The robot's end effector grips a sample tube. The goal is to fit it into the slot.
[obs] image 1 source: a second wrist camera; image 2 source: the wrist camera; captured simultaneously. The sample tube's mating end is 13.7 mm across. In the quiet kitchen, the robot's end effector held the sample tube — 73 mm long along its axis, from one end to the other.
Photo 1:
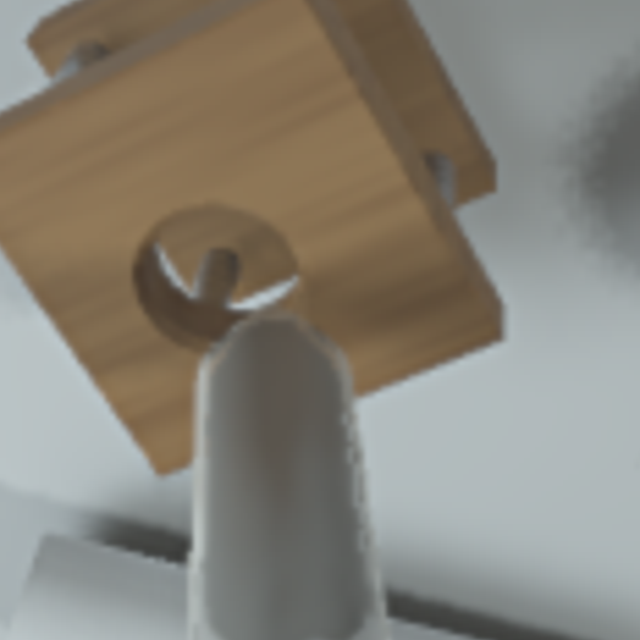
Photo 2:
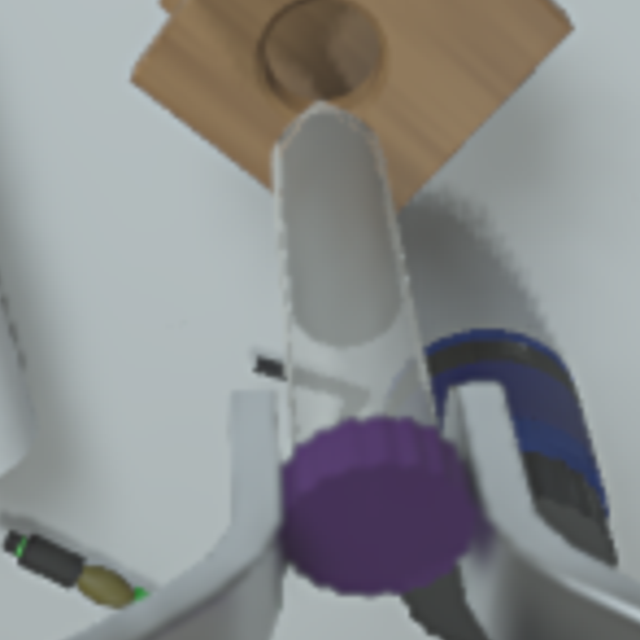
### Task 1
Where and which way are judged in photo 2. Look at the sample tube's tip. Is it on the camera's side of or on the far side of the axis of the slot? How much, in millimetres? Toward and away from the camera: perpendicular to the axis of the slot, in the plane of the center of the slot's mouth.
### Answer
far side, 5 mm

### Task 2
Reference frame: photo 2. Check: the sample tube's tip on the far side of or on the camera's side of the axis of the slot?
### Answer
far side

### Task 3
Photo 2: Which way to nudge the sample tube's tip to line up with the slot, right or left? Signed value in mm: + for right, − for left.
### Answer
0

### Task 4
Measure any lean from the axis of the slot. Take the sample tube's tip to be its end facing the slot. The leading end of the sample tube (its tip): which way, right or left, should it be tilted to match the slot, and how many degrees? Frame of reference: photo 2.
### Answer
Right, 5°

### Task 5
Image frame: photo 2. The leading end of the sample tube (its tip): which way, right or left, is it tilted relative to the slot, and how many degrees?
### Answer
Left, 5°

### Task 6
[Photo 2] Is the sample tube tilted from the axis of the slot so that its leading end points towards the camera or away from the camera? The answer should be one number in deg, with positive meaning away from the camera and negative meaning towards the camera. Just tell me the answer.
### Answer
-7
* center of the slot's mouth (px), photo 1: [221, 282]
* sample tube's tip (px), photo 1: [270, 317]
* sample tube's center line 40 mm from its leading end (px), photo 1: [286, 599]
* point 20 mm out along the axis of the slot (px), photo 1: [188, 401]
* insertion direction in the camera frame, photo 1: [0.12, -0.45, 0.89]
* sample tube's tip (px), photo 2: [320, 113]
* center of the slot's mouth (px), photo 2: [322, 64]
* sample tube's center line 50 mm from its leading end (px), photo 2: [354, 362]
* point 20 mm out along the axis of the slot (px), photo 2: [320, 125]
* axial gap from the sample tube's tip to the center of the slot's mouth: 3 mm
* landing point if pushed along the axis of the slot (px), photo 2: [320, 106]
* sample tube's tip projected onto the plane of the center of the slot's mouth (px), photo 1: [273, 303]

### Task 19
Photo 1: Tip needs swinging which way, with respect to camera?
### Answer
Toward the camera.
